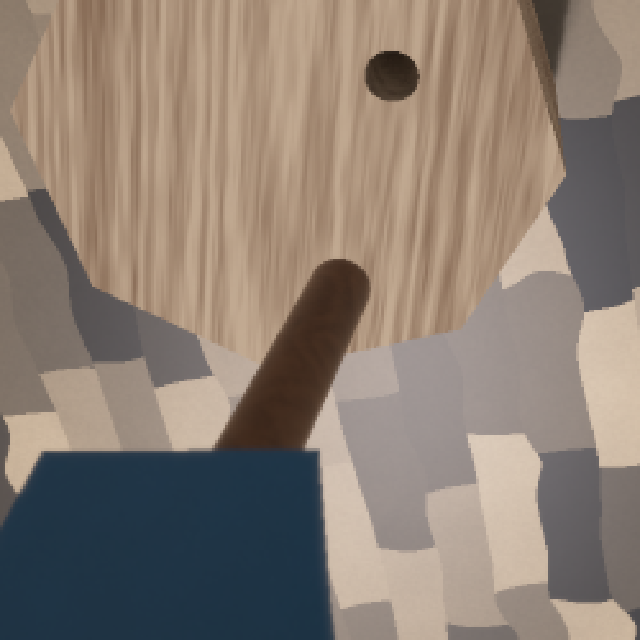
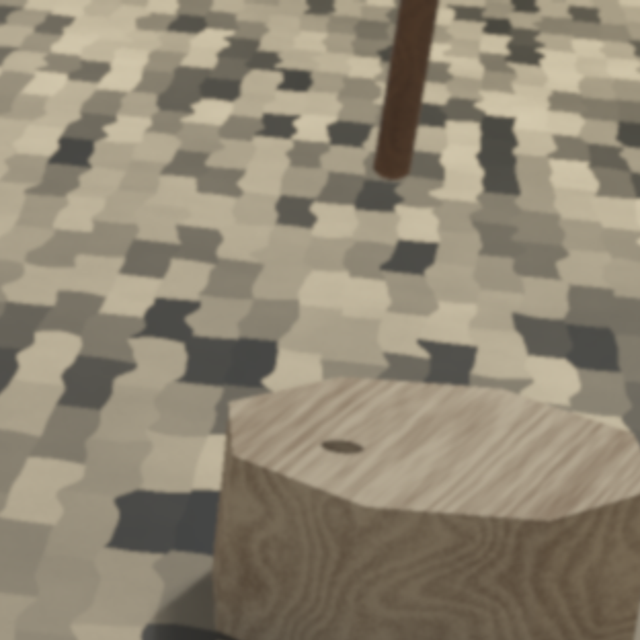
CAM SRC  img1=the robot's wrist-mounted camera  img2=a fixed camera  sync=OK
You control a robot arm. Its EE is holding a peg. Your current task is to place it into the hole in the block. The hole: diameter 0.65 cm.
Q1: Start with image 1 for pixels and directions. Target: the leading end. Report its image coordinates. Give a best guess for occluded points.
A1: (341, 284)

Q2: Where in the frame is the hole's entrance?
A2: (391, 76)

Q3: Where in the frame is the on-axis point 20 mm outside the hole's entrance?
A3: (378, 153)

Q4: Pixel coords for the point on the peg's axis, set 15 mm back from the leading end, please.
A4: (306, 354)

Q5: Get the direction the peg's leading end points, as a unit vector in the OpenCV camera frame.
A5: [0.14, -0.25, 0.96]

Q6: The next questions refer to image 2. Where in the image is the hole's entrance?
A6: (342, 446)

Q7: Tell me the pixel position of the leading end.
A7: (390, 174)

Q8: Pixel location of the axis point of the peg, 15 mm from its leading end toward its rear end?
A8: (406, 76)

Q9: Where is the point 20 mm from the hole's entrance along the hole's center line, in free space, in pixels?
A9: (357, 317)

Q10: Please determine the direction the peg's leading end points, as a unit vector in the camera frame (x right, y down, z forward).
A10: [-0.07, 0.80, 0.59]

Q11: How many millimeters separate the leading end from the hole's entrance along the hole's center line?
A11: 41 mm

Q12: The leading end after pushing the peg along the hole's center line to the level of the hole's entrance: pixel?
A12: (358, 443)

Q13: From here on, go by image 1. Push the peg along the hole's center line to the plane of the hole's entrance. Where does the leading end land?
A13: (376, 96)

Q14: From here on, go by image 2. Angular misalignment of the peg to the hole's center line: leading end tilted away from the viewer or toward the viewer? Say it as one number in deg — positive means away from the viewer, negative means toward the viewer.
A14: 11.7

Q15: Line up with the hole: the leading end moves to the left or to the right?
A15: left

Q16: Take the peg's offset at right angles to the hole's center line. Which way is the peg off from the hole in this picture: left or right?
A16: right

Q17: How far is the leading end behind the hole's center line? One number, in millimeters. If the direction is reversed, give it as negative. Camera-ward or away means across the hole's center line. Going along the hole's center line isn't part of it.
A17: 2

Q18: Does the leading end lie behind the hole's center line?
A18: yes

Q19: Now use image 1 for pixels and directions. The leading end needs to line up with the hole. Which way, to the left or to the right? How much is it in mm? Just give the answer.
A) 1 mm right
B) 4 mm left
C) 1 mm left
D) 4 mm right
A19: A

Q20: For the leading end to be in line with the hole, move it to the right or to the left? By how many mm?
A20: 1 mm right
